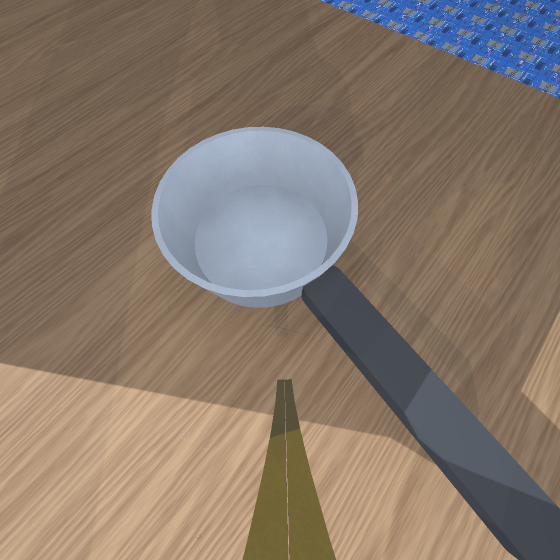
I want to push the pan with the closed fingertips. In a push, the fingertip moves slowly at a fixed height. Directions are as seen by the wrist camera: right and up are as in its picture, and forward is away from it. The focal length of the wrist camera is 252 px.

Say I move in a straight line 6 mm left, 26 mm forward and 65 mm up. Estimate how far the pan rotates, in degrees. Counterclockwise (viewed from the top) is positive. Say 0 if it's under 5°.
0

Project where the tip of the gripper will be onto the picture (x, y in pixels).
(273, 258)

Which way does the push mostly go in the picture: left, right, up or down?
up
